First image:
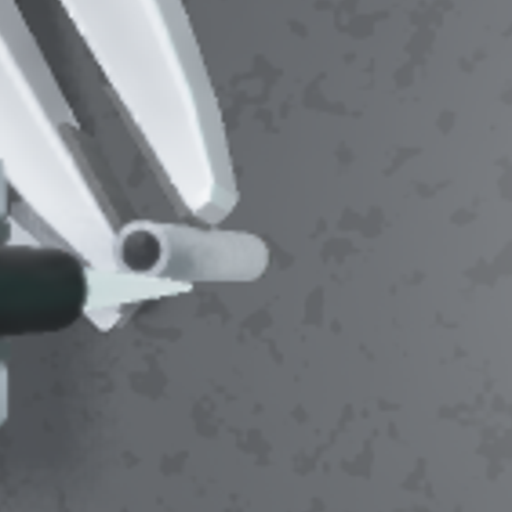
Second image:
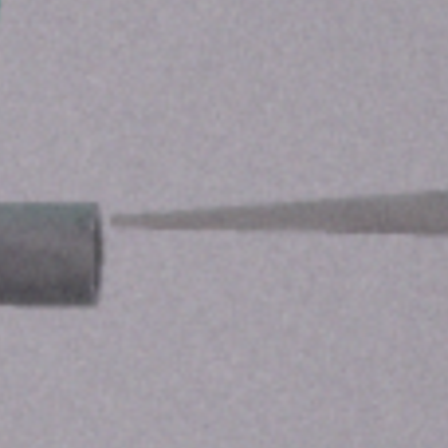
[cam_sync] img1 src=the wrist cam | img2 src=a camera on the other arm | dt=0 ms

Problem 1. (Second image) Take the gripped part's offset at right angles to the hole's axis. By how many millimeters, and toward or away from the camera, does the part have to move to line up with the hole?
8.7 mm toward the camera.
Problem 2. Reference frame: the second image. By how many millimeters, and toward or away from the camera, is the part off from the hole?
8.7 mm away from the camera.
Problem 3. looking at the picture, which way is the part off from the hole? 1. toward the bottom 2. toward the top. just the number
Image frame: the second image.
2
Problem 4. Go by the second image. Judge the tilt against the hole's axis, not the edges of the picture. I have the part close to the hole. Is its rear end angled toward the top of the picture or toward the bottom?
Top
